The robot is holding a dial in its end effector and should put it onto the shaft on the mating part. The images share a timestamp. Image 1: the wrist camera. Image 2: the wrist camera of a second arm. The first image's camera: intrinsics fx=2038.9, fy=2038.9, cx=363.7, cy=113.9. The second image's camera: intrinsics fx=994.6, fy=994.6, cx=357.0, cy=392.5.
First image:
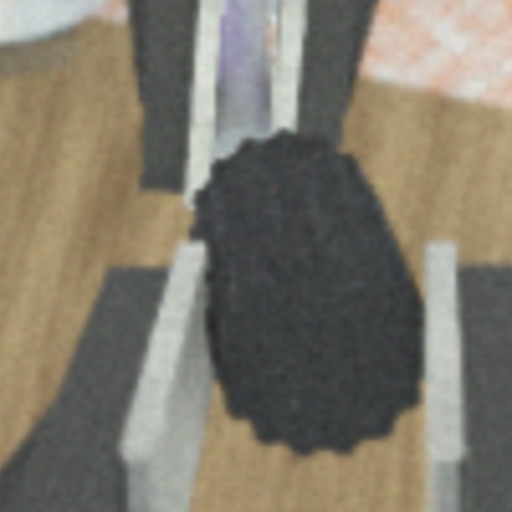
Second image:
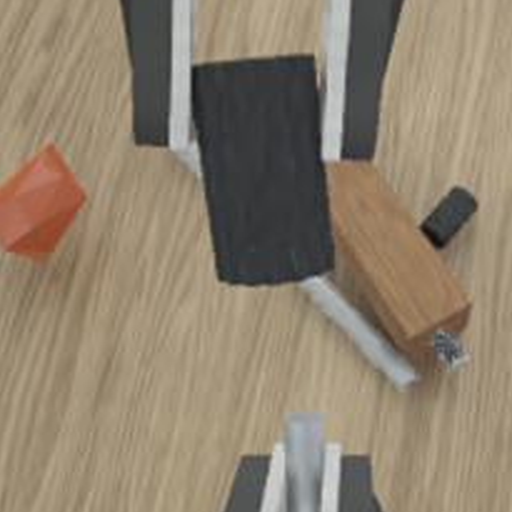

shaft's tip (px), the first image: [242, 157]
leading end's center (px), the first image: [283, 220]
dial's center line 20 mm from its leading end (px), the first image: [318, 334]
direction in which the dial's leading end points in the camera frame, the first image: [-0.15, -0.31, 0.94]
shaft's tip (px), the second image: [304, 415]
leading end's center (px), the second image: [276, 271]
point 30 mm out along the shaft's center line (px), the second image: [299, 172]
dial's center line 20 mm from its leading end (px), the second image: [254, 93]
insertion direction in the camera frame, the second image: [0.00, 0.94, 0.35]
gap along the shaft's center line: 19.0 mm
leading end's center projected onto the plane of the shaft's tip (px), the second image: [280, 422]
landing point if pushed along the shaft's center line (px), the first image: [279, 135]
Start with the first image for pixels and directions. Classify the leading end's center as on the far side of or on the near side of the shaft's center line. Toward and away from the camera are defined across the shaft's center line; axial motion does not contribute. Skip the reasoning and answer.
near side
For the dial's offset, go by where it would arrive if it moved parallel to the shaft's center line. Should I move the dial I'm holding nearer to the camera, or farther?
I should move it farther.
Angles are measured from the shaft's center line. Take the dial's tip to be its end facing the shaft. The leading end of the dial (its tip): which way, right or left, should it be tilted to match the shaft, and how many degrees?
Right, 5.2°
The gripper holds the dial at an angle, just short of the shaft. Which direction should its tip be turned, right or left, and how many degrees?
Right, 5.2 degrees
